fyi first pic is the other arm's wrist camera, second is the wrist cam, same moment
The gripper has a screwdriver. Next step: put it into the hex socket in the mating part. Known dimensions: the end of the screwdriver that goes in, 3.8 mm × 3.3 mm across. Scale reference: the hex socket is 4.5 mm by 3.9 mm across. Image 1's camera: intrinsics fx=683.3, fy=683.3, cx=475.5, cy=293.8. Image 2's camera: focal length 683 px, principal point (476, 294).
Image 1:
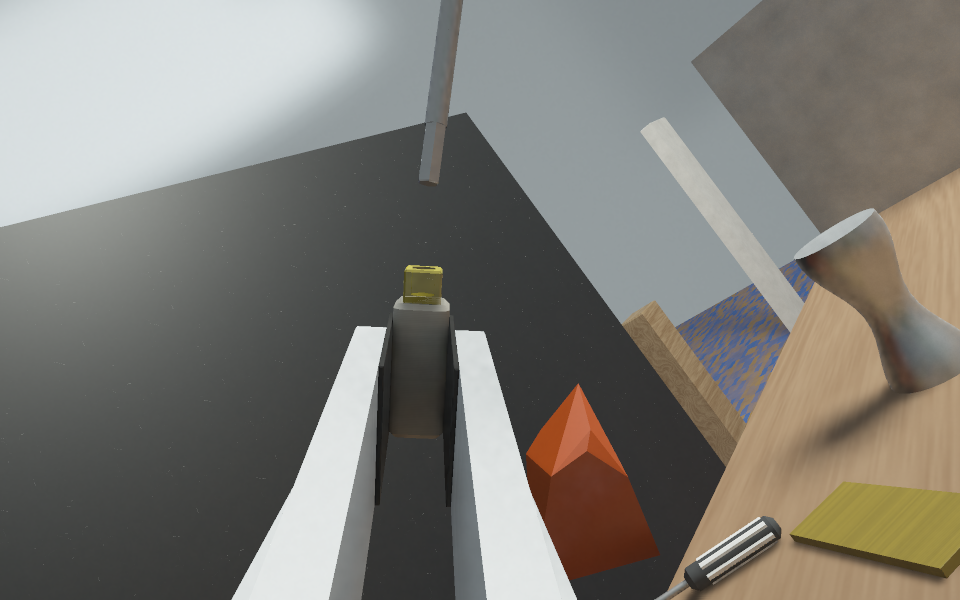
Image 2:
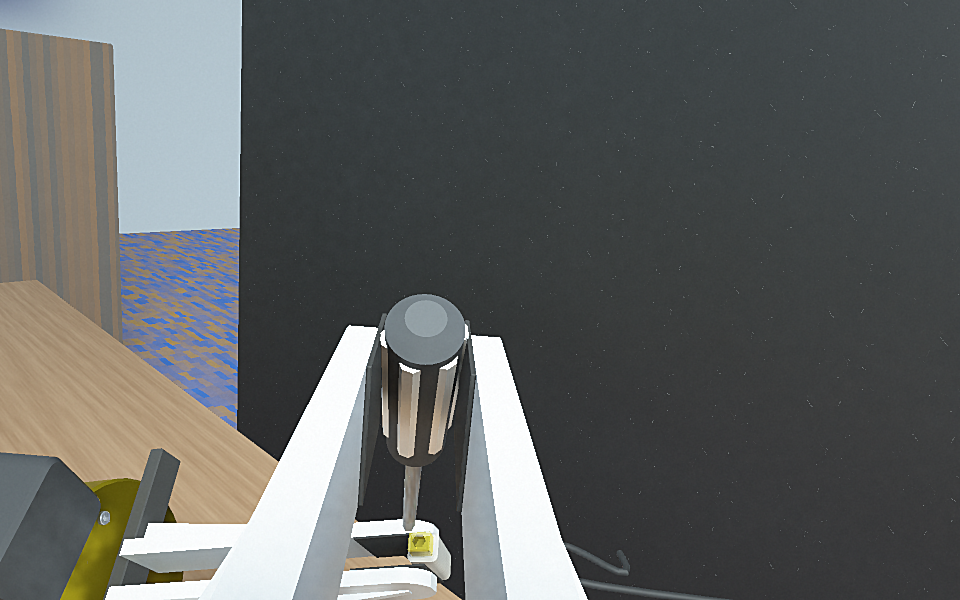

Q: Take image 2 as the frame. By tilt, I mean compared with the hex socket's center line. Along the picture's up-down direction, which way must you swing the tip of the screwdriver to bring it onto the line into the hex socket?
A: Downward
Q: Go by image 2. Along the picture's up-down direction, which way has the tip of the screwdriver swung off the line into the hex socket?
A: Upward
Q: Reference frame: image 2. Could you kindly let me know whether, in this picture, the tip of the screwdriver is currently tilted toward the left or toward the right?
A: The tip is tilted toward the left.
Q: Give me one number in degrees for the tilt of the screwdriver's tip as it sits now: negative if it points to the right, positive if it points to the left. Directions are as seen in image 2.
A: +15°
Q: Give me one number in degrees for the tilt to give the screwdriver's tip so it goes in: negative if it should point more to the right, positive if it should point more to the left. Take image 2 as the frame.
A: -15°
